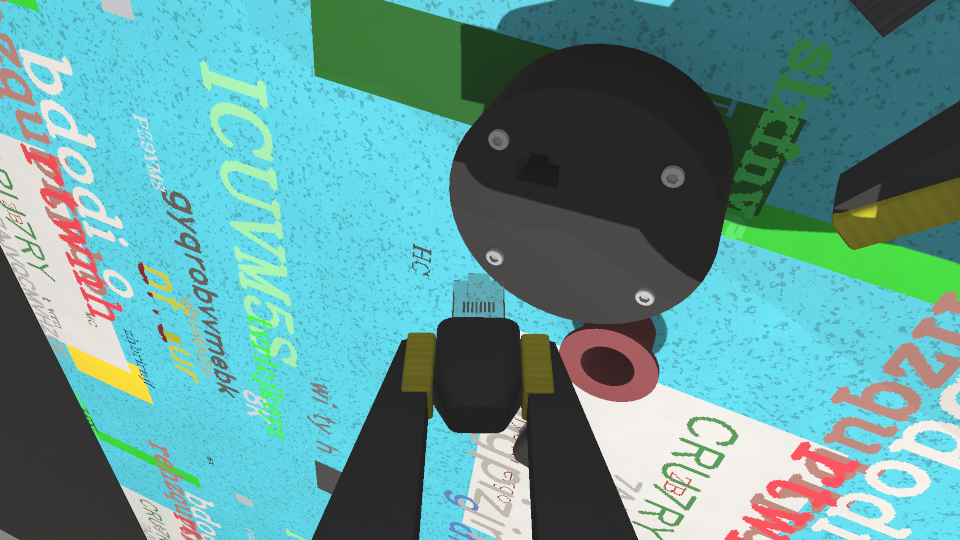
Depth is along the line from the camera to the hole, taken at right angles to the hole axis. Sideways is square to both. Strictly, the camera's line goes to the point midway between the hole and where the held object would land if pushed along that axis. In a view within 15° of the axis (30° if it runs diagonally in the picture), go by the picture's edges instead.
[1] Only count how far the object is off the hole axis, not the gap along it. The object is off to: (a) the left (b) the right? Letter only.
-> b
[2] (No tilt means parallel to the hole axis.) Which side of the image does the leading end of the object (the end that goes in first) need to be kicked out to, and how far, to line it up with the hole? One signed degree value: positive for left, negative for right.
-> -20°
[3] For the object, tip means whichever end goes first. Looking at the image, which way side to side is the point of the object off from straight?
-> Left
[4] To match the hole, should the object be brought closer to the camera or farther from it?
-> Closer
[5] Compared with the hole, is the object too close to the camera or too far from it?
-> Too far
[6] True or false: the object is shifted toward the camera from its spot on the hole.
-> False
